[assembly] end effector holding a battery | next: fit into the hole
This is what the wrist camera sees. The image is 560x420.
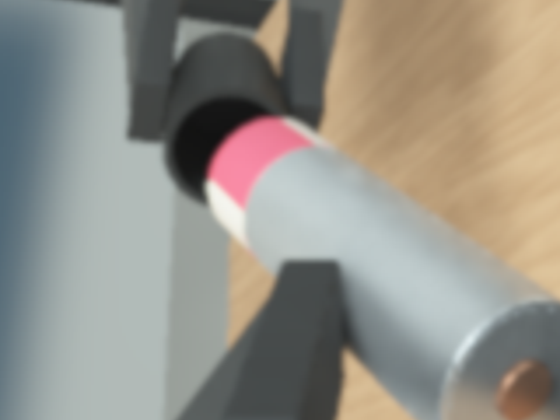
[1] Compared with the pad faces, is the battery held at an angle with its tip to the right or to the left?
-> Left

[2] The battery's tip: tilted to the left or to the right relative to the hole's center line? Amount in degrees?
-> Left, 19.5°

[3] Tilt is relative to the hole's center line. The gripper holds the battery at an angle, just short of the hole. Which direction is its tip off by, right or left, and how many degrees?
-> Left, 19.5 degrees

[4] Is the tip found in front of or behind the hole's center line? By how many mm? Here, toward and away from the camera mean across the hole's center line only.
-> In front, 2.9 mm

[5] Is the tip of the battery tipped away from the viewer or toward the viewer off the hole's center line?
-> Toward

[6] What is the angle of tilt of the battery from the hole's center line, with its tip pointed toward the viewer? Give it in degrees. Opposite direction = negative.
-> 2.8

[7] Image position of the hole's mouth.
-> (229, 149)

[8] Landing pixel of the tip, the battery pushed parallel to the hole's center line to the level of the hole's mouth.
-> (260, 130)

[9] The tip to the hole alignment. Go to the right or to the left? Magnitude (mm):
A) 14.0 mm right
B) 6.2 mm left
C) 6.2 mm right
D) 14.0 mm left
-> B

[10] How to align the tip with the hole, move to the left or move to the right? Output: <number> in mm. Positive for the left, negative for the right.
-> 6.2

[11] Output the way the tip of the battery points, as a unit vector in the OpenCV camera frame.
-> [-0.54, -0.24, 0.81]

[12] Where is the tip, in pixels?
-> (268, 177)

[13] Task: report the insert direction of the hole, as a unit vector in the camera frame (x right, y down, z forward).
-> [-0.23, -0.25, 0.94]

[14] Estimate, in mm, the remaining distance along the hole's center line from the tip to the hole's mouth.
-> 25.4 mm

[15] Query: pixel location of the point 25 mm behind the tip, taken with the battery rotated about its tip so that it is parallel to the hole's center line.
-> (278, 239)
